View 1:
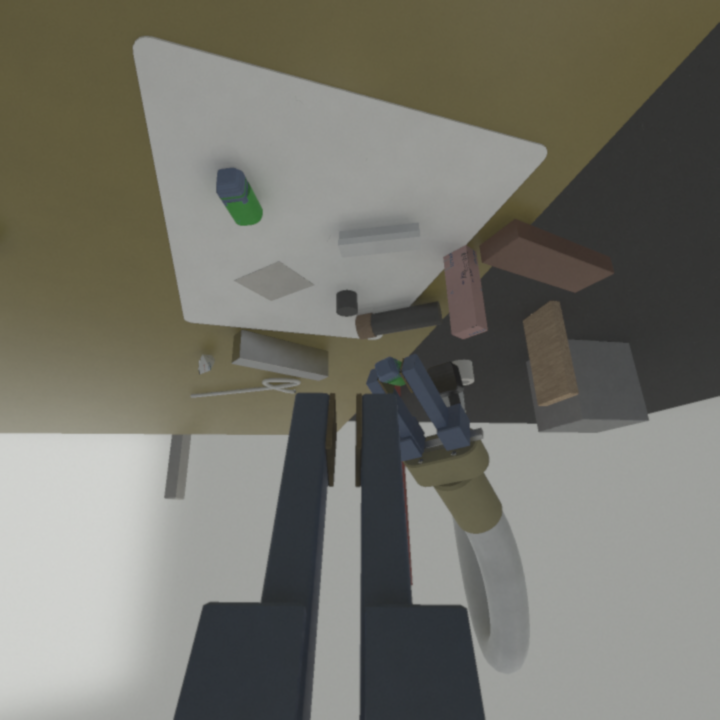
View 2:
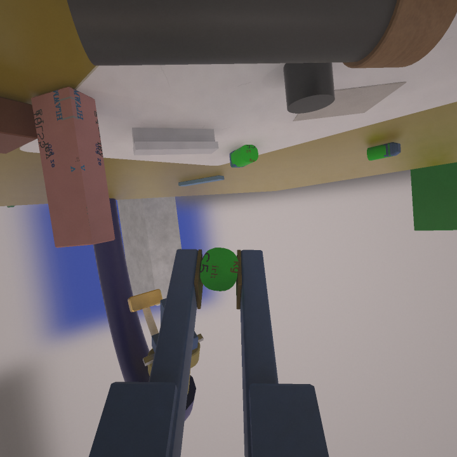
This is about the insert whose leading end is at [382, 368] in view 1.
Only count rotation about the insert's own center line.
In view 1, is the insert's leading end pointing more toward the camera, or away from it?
toward
